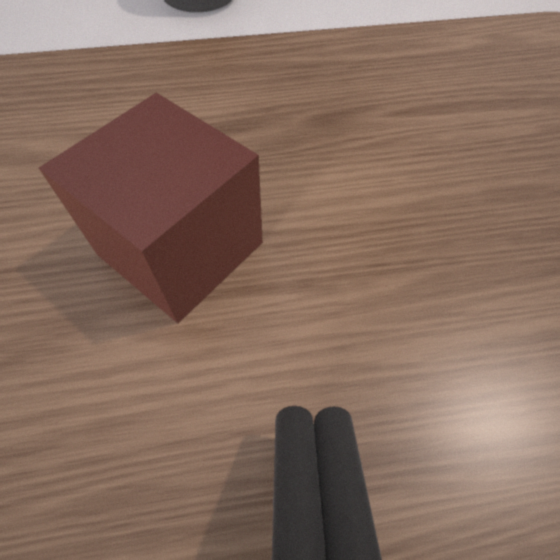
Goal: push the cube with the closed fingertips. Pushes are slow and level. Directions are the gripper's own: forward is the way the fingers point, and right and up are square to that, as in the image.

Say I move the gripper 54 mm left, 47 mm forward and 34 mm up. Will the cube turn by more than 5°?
Yes.

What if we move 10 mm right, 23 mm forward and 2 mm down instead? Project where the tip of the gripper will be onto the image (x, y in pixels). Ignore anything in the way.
(339, 380)
